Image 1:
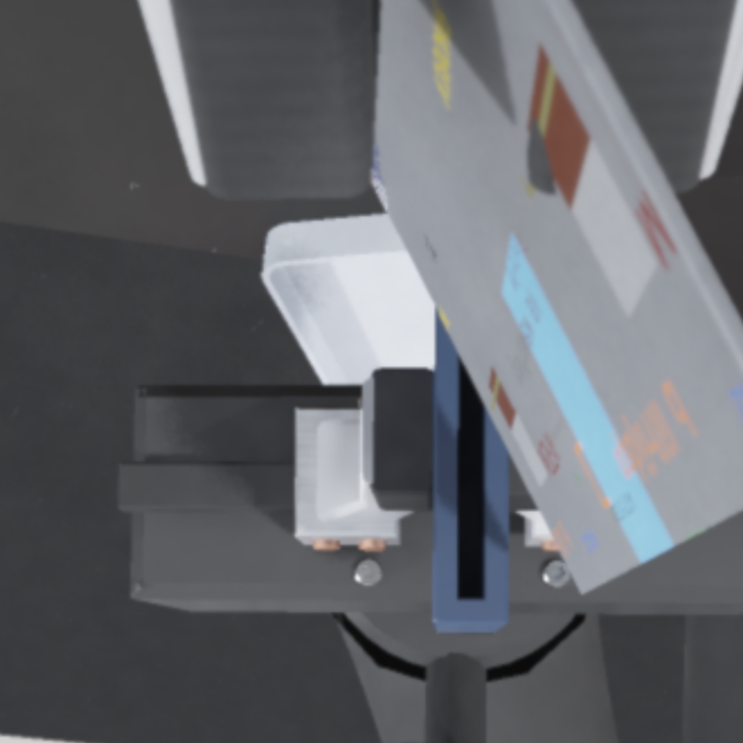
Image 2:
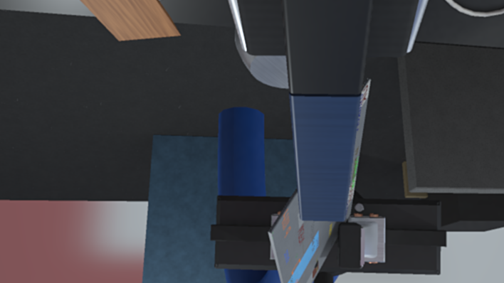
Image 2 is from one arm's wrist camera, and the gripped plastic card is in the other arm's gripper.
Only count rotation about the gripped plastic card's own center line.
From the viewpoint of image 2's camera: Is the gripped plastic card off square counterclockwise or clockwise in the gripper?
clockwise
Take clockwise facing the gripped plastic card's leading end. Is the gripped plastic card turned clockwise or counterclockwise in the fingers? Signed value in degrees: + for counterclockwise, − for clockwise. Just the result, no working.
-27
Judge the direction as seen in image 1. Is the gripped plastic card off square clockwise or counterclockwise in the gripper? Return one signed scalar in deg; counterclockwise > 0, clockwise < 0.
27
